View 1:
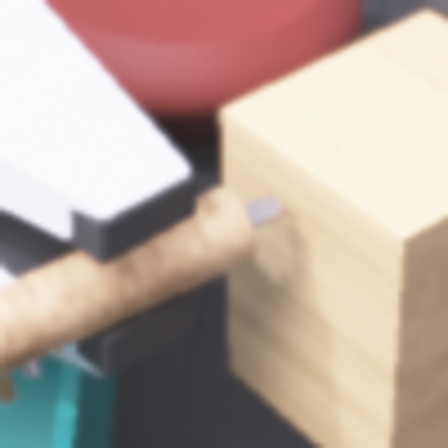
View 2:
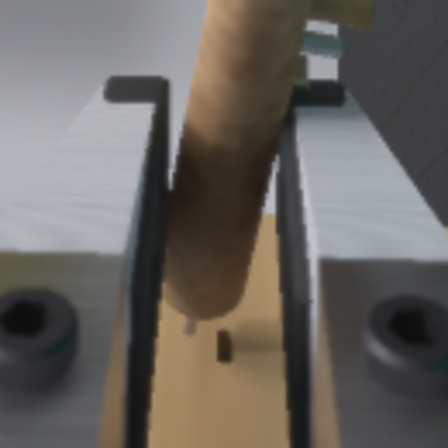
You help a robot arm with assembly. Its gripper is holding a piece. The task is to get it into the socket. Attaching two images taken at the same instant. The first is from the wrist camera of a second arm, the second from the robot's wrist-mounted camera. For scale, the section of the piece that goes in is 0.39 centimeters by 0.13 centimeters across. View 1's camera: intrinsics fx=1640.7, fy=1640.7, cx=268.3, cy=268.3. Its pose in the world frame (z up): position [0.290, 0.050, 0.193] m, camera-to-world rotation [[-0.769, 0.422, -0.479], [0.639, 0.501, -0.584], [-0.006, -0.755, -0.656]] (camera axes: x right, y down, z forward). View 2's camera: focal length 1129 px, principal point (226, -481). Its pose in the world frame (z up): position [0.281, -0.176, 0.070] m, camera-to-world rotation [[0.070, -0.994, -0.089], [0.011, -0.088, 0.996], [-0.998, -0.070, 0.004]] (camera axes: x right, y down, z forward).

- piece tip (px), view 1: (277, 204)
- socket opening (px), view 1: (291, 218)
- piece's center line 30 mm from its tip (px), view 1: (55, 306)
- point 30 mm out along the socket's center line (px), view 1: (92, 324)
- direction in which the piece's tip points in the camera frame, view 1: [0.86, -0.41, 0.30]
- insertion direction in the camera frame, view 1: [0.77, -0.42, 0.48]
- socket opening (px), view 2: (224, 346)
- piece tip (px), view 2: (190, 318)
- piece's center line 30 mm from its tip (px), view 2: (243, 73)
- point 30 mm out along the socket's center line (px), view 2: (246, 63)
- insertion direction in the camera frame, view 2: [-0.07, 0.99, 0.09]
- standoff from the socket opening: 2 mm
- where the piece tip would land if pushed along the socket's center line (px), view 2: (188, 341)
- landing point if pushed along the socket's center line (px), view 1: (293, 196)
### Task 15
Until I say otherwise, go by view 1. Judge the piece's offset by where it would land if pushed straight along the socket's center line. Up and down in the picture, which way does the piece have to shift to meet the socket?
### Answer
Down
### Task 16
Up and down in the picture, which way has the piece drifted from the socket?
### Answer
Up
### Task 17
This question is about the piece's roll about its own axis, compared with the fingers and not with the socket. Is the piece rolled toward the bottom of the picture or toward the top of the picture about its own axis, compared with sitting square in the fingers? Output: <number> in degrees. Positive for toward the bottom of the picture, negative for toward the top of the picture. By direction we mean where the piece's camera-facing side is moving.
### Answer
1
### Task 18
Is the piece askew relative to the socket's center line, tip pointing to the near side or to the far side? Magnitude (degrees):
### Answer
near side, 12°
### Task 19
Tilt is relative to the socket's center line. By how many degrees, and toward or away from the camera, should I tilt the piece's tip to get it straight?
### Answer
12 degrees, away from the camera.
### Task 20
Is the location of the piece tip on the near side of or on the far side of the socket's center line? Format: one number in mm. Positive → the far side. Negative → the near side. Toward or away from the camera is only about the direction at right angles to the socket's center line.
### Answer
-3
